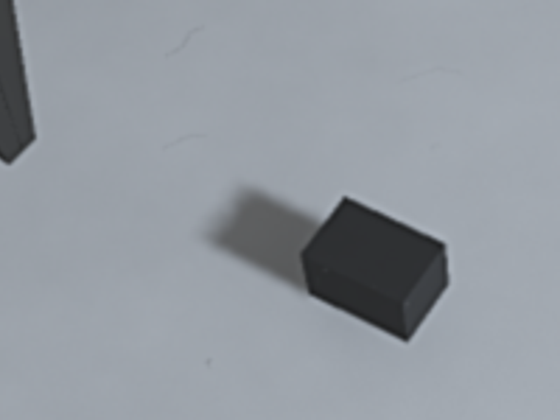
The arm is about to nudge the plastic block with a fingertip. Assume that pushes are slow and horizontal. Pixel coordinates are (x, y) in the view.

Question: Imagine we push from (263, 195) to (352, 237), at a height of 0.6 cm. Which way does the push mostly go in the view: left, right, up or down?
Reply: right

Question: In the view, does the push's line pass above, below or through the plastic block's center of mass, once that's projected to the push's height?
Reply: Above it

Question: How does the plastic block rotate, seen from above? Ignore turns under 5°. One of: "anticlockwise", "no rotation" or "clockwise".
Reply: clockwise
